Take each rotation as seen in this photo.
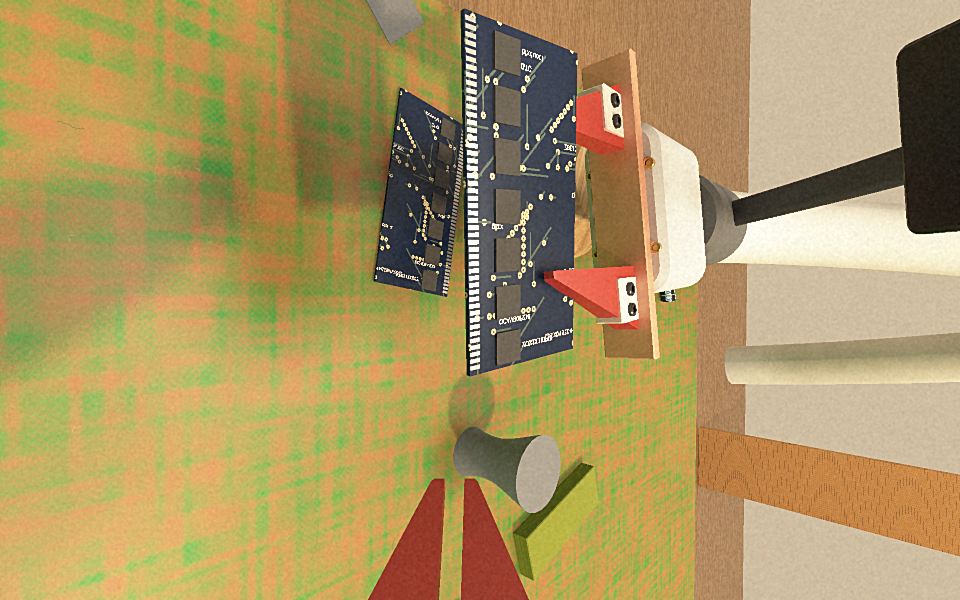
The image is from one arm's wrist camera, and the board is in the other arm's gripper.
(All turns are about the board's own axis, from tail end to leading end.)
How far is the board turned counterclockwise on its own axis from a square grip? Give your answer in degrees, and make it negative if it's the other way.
-8
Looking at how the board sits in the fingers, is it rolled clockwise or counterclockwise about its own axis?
Clockwise
